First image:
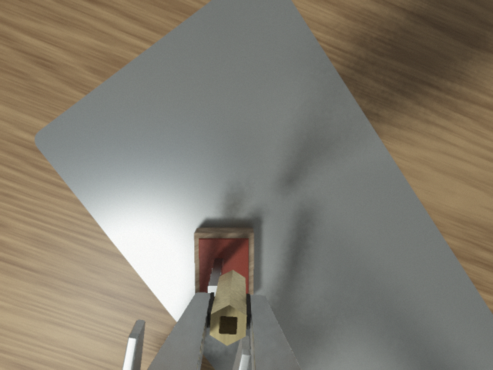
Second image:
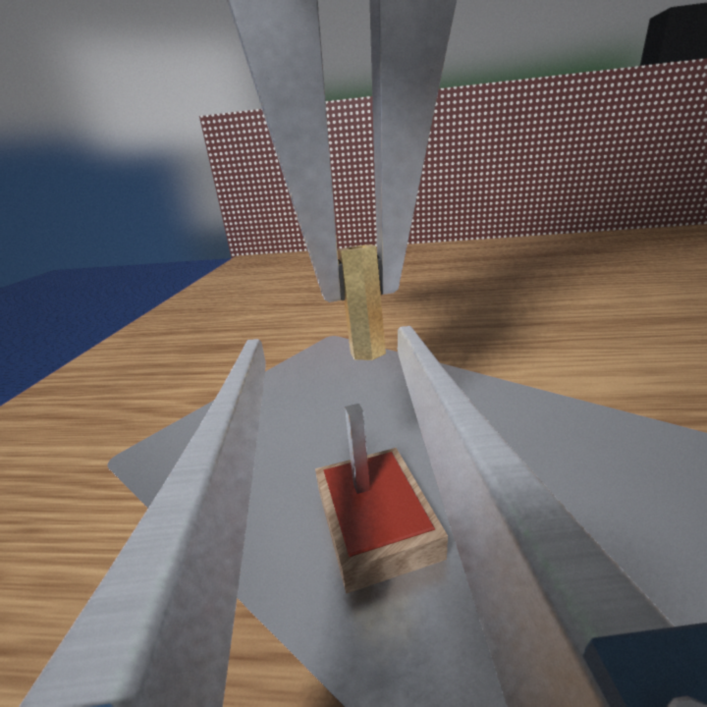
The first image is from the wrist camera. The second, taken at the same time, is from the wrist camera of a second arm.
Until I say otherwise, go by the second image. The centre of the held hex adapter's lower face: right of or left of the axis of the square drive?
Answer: Right
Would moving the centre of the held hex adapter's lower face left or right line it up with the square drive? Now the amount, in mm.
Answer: Left, 7.7 mm
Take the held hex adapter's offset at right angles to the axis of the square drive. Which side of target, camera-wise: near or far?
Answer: Far.
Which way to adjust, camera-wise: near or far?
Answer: Near.
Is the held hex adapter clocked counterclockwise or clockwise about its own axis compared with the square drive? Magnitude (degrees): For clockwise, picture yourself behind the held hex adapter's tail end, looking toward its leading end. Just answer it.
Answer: Clockwise, 3°
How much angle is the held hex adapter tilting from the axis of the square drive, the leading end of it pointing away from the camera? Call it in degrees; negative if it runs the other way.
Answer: -6
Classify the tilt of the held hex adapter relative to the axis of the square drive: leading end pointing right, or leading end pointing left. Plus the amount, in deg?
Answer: Right, 2°
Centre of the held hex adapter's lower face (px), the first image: (231, 284)
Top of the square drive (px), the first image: (213, 291)
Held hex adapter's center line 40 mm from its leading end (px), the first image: (228, 320)
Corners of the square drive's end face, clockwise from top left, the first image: (208, 286), (219, 286), (219, 296), (208, 296)
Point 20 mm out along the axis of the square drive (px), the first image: (210, 309)
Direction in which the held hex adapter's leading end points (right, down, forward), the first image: [-0.02, -0.02, 1.00]
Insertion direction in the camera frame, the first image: [-0.02, -0.13, 0.99]
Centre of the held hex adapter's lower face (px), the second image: (368, 354)
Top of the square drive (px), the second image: (353, 409)
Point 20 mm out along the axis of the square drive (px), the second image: (349, 366)
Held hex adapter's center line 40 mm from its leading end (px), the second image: (357, 257)
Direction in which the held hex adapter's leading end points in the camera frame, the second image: [0.12, 0.93, 0.35]
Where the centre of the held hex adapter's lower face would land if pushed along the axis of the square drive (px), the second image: (370, 388)
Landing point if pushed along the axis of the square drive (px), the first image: (232, 271)
